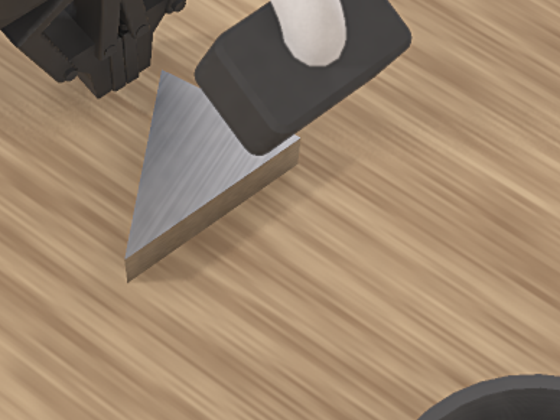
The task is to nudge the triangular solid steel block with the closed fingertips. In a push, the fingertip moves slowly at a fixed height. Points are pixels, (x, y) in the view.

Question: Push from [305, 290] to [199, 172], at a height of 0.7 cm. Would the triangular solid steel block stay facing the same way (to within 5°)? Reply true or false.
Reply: true
